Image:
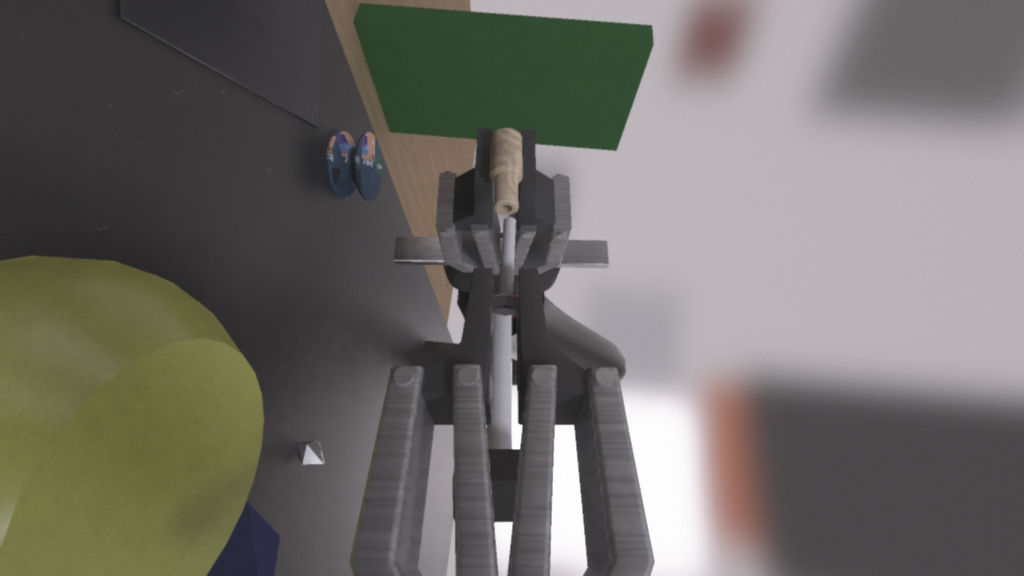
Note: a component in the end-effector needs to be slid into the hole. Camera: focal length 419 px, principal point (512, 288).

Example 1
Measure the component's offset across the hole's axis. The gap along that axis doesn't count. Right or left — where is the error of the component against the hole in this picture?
Right
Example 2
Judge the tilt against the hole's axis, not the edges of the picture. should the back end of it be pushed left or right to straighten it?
right
